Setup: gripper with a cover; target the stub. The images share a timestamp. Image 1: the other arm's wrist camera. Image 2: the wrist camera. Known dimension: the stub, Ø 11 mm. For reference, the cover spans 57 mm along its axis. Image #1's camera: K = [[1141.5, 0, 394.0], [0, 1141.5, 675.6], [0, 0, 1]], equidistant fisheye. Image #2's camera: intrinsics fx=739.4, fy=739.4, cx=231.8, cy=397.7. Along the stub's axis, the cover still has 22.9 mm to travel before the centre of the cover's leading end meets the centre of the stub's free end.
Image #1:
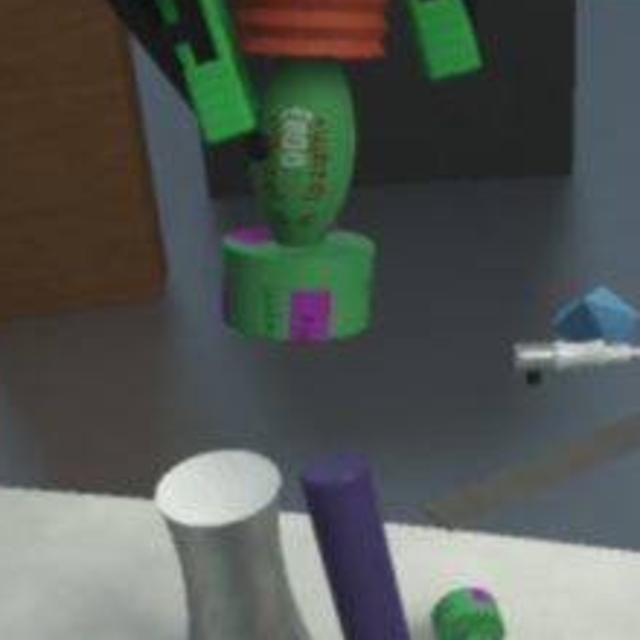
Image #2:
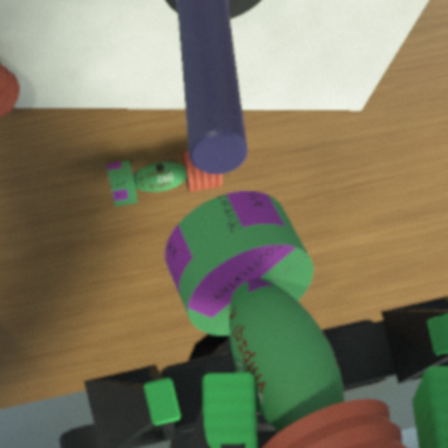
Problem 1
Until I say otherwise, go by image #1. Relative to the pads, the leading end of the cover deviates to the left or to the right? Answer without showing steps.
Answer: left

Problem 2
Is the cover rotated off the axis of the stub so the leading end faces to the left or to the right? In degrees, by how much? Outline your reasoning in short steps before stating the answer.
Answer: Leading end at [295, 319]
30 mm back along its center line: [304, 118]
If it were straight, that would be at [245, 124]
The difference has a component of 59.1 px to the right
At about 7.27 px/mm, that's 59.1 / 7.27 = 8.1 mm
Its tail end leans asin(8.1 / 30) = 16° that way, so its leading end points to the left
Answer: 16° left

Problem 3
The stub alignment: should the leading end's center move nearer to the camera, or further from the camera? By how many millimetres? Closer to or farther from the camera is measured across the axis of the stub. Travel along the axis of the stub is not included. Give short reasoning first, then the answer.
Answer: Image #1: leading end at [295, 319], stub at [332, 466]
Image #2: leading end at [225, 239], stub at [218, 155]
Let g be the gap along the axis, d the offset away from image #1's camera, and s the offset to the right in image #1
s ≈ 0.1 mm
In image #1 it looks 22.5 mm out along the axis: 0.91 g + 0.42 d = 22.5
In image #2 it looks 13.3 mm out along the axis: 0.71 g - 0.7 d - 0.06 s = 13.3
Solving: g = 22.8 mm, d = 4.1 mm
Answer: 4.1 mm nearer
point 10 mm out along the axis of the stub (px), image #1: [317, 407]
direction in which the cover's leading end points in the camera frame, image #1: [-0.07, 0.82, 0.57]
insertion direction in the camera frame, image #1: [0.20, 0.79, 0.59]
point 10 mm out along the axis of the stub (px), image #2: [223, 196]
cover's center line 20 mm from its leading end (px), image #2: [270, 332]
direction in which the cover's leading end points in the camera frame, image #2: [-0.35, -0.82, 0.45]
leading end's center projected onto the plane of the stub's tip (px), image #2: [215, 139]
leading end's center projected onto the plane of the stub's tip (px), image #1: [330, 455]
